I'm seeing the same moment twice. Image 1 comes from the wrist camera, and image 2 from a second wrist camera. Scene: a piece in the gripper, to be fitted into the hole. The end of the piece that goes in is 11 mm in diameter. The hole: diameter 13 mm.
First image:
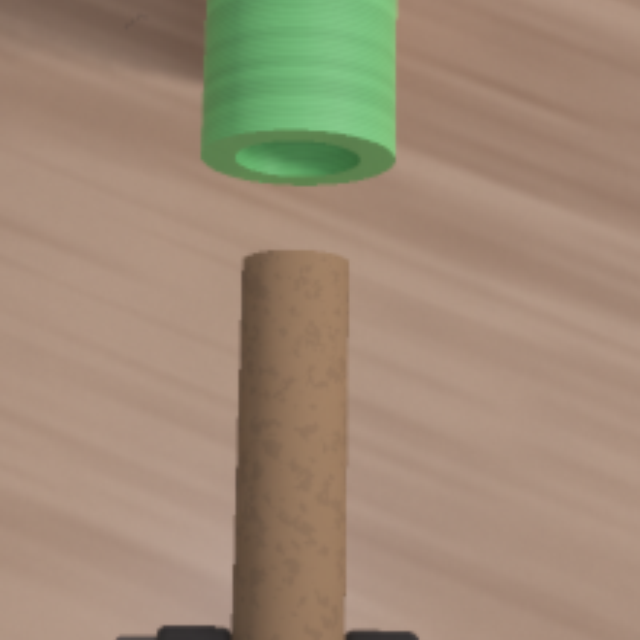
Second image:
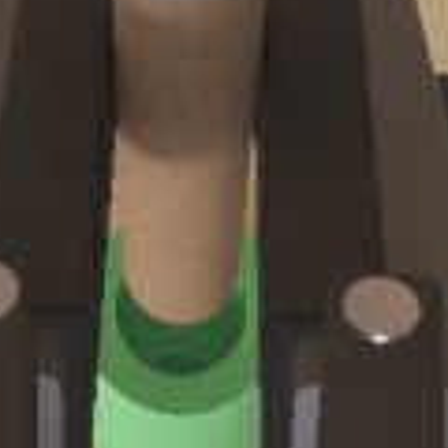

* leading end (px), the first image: (295, 261)
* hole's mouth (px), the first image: (297, 159)
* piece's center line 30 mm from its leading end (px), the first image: (289, 561)
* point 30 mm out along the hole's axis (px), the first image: (290, 449)
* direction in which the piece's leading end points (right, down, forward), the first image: [0.03, -0.97, 0.26]
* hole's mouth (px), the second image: (180, 307)
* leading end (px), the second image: (181, 264)
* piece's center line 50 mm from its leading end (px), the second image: (187, 54)
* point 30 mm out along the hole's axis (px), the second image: (184, 205)
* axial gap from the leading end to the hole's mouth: 10.7 mm
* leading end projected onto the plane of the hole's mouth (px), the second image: (180, 298)
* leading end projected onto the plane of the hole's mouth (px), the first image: (298, 161)
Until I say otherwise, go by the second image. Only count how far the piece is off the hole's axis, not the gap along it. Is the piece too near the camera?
No
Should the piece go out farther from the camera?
No
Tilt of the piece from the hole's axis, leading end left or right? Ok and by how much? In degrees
0°
